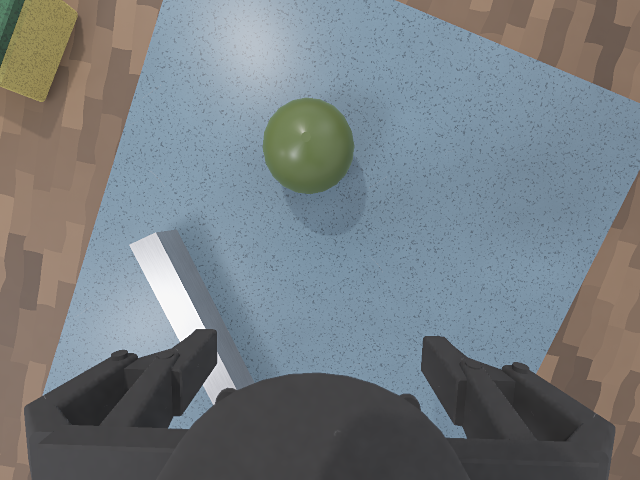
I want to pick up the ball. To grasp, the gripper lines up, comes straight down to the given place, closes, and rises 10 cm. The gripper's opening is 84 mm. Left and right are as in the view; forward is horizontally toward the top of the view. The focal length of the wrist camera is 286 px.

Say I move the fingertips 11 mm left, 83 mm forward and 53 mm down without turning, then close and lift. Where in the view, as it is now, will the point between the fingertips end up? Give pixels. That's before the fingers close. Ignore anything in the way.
[301, 163]

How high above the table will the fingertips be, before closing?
29 mm

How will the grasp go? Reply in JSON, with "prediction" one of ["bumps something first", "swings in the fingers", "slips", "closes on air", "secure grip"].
{"prediction": "secure grip"}

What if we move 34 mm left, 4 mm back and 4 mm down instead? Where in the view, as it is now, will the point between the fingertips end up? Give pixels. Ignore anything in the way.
[239, 355]

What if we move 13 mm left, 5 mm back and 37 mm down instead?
[297, 326]
